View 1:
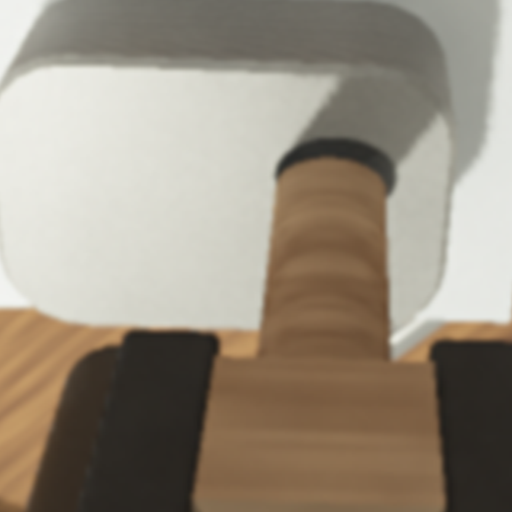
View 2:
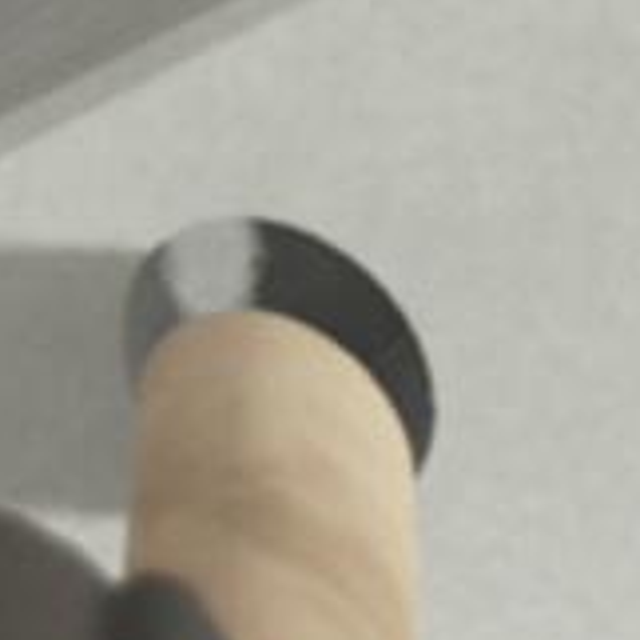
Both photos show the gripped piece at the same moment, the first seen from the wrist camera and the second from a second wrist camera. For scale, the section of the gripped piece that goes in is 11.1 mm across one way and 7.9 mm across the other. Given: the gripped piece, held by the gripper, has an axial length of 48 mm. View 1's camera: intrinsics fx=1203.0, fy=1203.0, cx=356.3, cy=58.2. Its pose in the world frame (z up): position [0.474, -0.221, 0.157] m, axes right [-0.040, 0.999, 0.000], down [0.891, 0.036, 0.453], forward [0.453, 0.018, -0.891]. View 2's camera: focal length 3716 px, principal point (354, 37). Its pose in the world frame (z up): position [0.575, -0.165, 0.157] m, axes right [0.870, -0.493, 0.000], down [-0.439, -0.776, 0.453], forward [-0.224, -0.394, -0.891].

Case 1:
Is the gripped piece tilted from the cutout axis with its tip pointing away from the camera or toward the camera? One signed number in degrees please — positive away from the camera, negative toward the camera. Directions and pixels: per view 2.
0

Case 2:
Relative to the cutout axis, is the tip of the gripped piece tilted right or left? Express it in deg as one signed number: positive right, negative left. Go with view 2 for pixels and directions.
0

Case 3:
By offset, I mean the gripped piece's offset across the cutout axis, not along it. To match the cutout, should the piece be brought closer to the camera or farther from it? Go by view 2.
Closer

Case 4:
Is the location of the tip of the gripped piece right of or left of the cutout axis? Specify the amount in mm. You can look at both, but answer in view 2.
0 mm

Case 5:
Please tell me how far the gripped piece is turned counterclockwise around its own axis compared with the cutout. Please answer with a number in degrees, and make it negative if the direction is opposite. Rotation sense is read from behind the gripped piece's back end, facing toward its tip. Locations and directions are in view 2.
0

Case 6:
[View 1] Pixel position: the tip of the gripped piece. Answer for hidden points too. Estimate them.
(330, 188)

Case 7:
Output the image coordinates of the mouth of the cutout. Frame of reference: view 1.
(336, 177)

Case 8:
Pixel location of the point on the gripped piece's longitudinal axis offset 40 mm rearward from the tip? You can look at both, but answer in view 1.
(319, 503)

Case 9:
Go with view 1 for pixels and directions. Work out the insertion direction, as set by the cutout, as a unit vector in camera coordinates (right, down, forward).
[0.00, -0.45, 0.89]

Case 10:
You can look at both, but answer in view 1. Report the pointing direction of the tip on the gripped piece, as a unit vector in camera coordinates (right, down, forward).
[0.00, -0.45, 0.89]

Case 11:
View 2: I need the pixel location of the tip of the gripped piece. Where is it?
(277, 436)

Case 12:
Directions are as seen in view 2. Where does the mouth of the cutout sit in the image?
(279, 375)

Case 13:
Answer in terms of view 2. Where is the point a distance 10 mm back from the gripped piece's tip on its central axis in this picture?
(270, 622)

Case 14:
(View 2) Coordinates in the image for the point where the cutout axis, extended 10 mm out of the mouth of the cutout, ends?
(273, 551)

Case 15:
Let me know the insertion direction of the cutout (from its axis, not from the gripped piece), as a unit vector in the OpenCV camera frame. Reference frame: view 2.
[0.00, -0.45, 0.89]

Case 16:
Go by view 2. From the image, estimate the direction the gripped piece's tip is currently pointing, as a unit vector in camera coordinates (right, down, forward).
[0.00, -0.45, 0.89]

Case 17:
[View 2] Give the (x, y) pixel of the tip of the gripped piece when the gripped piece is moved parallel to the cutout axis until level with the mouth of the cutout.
(278, 391)

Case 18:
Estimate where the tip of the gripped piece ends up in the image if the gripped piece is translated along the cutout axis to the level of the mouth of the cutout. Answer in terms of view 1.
(331, 174)
